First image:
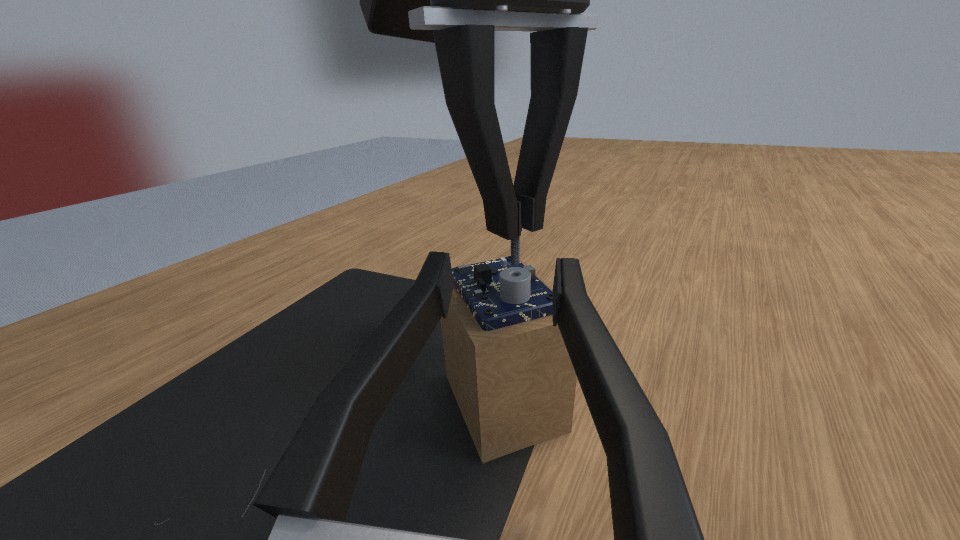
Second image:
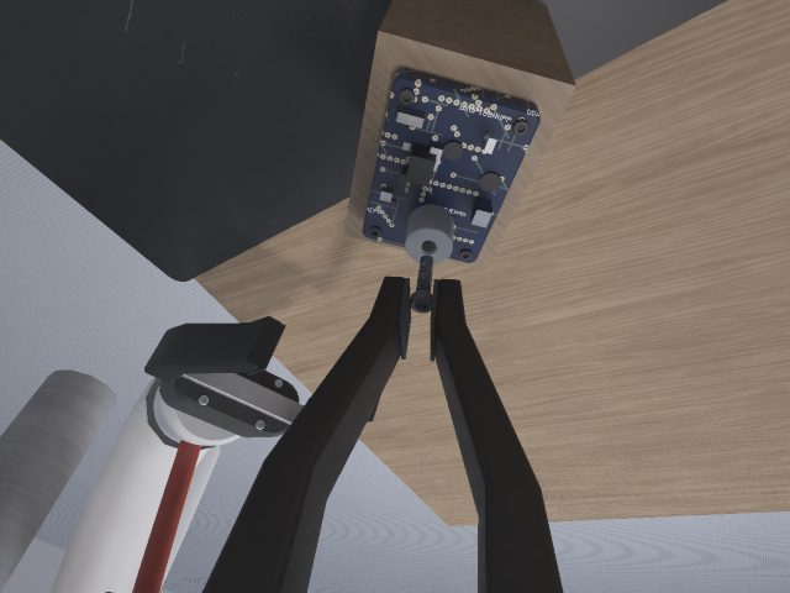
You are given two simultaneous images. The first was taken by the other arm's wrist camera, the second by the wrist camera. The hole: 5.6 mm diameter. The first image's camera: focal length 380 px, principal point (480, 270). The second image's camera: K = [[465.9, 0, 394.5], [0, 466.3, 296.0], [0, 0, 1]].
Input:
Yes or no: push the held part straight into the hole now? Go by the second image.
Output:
Yes. It's lined up and straight, so guide it straight in.
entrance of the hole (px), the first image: (515, 273)
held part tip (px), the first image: (515, 262)
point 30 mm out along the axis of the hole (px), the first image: (515, 224)
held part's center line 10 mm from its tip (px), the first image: (515, 246)
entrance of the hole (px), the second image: (428, 247)
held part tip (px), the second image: (427, 259)
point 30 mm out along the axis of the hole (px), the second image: (421, 305)
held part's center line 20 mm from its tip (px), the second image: (422, 298)
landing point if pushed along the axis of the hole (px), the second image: (428, 247)
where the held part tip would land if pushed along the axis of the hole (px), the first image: (515, 273)
